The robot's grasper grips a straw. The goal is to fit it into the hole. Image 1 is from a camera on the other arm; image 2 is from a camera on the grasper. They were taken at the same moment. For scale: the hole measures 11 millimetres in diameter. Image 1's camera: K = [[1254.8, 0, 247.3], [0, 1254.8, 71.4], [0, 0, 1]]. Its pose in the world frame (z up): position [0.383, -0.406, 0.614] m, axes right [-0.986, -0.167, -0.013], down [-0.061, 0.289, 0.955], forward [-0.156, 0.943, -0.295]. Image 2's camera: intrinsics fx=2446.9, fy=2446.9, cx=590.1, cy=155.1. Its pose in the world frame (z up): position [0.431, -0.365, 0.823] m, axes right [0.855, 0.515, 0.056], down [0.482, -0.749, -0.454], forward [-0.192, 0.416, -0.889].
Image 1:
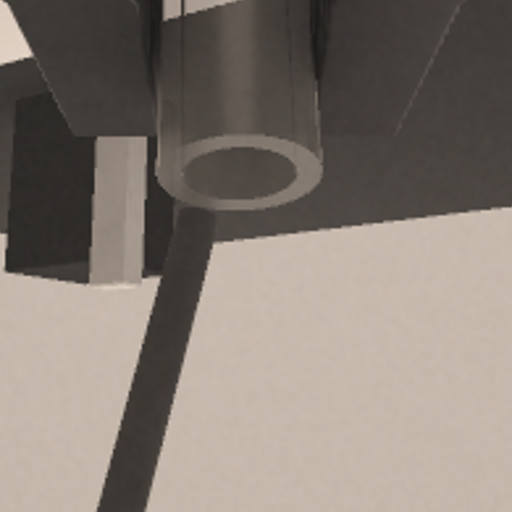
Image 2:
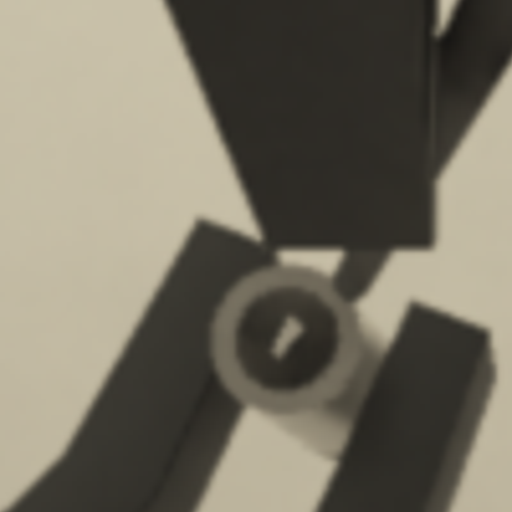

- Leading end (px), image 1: (198, 216)
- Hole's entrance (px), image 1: (239, 174)
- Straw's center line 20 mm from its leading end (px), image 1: (147, 410)
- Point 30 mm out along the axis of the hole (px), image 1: (249, 499)
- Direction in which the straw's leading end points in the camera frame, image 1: [0.21, -0.83, 0.52]
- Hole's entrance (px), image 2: (286, 338)
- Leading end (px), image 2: (351, 282)
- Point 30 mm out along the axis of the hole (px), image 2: (222, 281)
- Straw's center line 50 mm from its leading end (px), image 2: (384, 220)
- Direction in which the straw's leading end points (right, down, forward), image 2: [-0.15, 0.15, 0.98]
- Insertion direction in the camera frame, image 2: [0.08, 0.25, 0.97]
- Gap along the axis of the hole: 1 mm
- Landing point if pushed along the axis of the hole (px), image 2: (352, 283)
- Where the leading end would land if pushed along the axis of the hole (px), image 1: (198, 211)
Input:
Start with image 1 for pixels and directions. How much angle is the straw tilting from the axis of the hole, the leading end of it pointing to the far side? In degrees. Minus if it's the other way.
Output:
0
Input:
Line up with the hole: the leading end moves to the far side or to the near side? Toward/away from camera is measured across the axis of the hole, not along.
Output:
Near side
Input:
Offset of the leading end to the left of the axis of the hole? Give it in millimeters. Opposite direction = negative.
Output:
+4
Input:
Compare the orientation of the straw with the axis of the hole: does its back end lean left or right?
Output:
Left
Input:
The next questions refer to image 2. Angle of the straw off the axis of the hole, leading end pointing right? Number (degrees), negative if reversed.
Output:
-13
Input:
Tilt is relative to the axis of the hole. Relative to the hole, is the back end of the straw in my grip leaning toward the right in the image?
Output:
Yes
